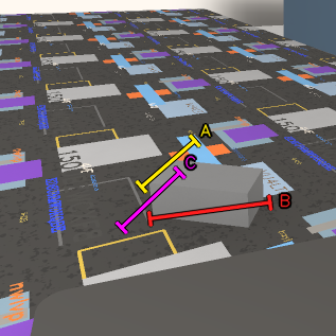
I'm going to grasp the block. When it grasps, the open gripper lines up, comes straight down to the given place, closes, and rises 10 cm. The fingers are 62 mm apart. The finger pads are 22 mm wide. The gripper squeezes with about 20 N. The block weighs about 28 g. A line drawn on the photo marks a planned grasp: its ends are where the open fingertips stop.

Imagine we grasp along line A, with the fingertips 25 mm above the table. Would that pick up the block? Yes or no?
No
